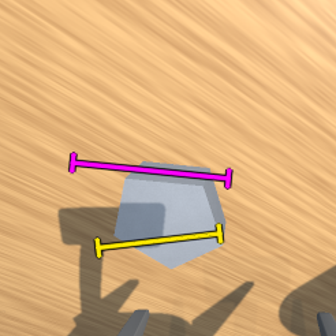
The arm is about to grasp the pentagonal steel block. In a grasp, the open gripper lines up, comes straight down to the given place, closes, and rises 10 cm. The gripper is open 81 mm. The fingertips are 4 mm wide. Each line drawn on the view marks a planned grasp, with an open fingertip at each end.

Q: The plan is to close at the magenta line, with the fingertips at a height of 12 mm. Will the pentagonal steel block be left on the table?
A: Yes.
